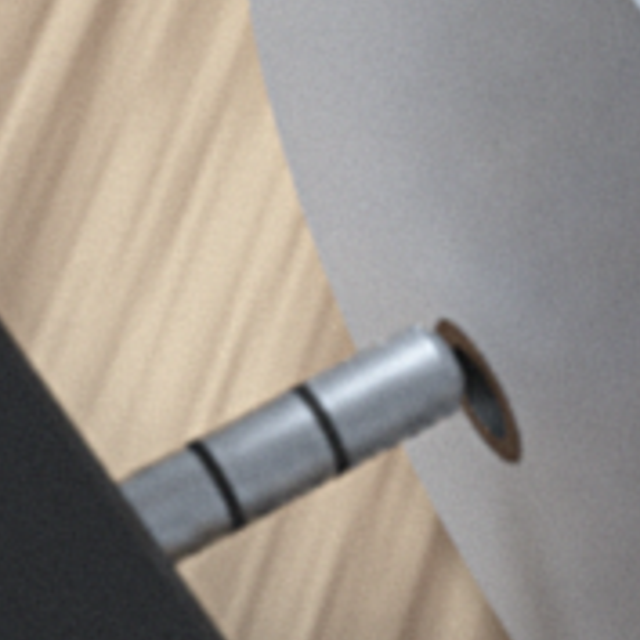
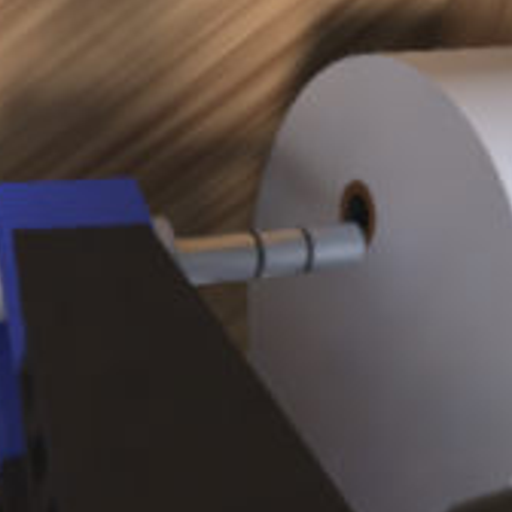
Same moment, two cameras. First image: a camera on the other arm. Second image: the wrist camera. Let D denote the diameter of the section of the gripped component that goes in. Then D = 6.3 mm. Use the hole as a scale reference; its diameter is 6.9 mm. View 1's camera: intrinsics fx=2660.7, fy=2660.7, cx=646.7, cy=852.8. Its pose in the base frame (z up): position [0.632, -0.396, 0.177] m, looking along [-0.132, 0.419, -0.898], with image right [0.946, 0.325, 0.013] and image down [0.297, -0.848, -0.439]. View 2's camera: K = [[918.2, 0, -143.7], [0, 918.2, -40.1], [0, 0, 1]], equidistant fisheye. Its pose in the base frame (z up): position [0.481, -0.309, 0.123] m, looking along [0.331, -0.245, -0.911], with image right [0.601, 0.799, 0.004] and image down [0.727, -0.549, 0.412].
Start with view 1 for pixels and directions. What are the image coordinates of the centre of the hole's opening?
x=478, y=392

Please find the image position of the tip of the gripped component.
x=444, y=363

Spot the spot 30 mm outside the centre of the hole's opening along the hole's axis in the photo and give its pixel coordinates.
x=76, y=609

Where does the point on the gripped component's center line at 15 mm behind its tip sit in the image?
x=241, y=472

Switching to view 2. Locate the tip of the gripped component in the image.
x=357, y=243

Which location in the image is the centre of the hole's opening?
x=357, y=216

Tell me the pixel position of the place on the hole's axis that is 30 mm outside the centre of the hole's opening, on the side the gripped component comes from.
x=169, y=234

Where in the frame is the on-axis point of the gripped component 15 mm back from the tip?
x=264, y=254

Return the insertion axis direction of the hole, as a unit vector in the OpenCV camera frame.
[1.00, 0.00, 0.00]

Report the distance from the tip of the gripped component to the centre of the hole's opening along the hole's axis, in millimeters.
2.5

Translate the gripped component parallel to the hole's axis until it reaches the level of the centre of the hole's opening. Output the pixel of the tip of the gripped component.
x=371, y=241

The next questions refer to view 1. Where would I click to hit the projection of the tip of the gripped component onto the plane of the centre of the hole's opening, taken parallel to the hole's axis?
x=477, y=345

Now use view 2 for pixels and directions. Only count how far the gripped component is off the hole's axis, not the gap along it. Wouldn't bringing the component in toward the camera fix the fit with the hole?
No

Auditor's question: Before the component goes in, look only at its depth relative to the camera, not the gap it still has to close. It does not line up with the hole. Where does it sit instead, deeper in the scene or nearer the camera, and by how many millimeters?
Nearer the camera, 3.7 mm

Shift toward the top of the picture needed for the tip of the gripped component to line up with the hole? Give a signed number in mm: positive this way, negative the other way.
+3.9

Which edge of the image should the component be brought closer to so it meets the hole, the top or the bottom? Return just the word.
top
